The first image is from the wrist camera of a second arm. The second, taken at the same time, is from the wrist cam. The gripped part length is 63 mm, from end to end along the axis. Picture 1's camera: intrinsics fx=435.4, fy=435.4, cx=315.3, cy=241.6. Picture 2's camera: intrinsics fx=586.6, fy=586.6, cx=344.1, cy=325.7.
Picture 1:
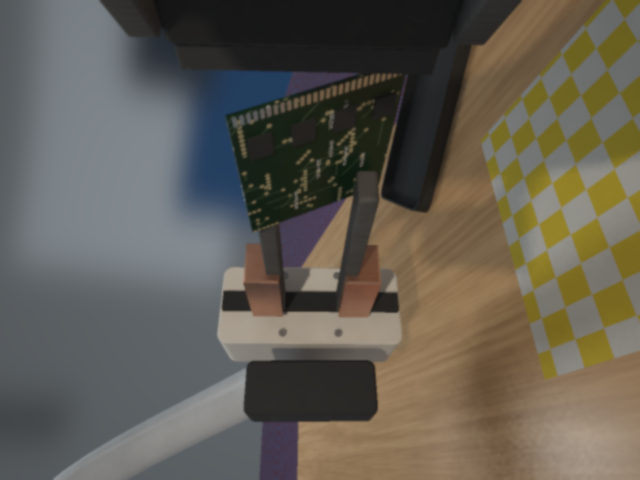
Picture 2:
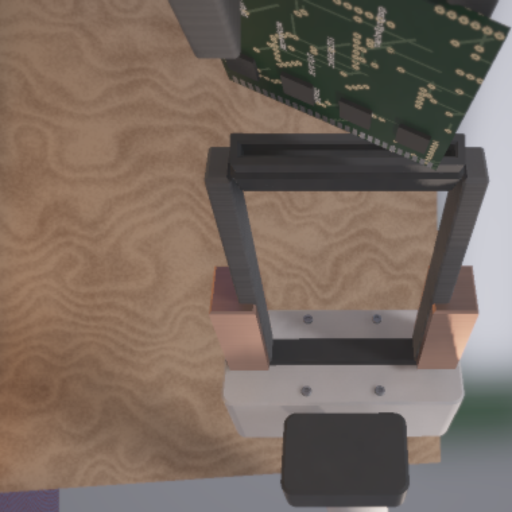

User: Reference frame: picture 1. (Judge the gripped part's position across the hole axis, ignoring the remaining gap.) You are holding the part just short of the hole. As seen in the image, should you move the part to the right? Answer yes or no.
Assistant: No

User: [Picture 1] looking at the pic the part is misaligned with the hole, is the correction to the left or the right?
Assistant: to the left

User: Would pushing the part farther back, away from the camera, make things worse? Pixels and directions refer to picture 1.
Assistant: Yes

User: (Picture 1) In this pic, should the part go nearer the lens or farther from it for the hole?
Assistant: Nearer
